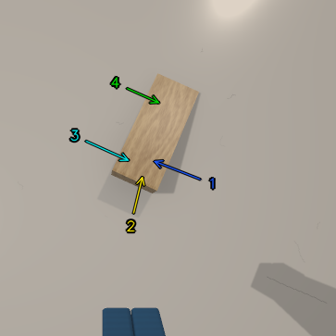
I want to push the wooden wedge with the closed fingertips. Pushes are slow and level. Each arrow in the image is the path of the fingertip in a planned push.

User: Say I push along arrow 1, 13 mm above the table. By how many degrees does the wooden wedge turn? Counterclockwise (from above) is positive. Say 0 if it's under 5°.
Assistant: -18
